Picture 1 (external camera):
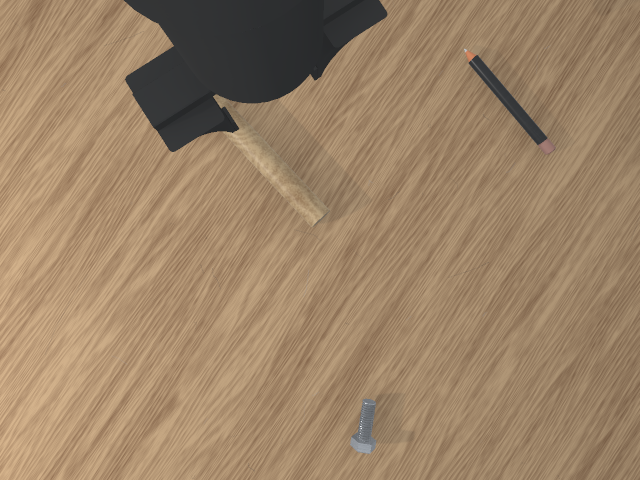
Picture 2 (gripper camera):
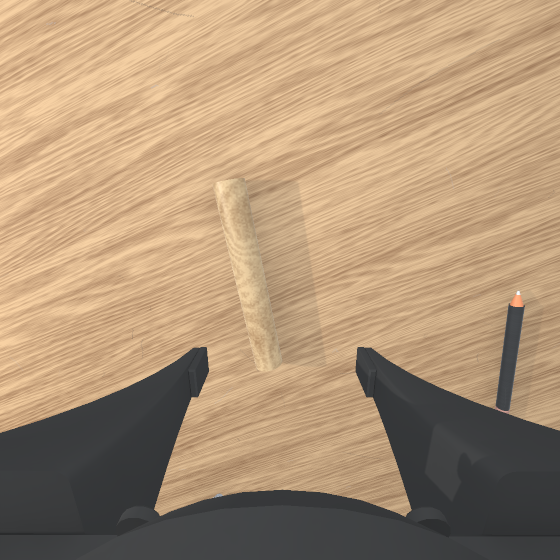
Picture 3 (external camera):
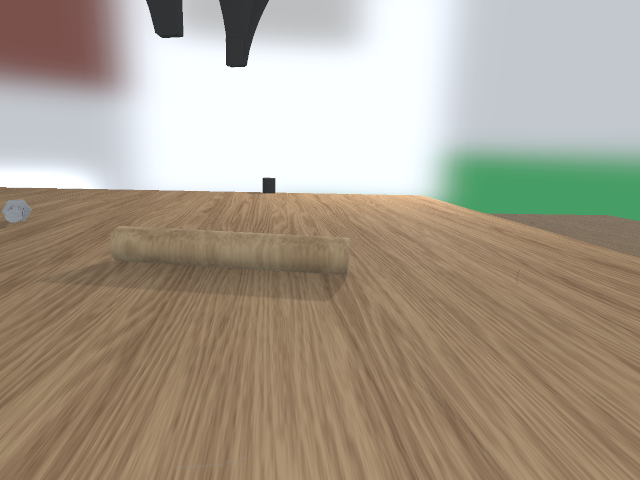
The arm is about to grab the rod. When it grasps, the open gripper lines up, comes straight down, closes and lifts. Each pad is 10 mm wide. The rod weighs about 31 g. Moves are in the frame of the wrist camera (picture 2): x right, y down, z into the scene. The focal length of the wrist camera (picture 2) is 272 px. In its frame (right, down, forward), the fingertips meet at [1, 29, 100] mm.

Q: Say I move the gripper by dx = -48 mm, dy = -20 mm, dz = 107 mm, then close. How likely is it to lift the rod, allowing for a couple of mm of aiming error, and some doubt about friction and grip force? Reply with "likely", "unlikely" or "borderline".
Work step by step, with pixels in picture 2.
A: Open fingertips: [181, 291] and [252, 291]
Their height above the table: 7 mm
Way in: a finger hits the rod at [250, 293].
Answer: unlikely

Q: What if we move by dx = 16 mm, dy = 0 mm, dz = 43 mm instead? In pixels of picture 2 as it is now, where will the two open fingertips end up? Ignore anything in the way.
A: [259, 335] and [362, 335]

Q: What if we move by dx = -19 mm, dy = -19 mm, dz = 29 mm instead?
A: [184, 301] and [299, 301]

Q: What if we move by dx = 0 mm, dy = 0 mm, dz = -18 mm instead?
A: [193, 375] and [374, 375]
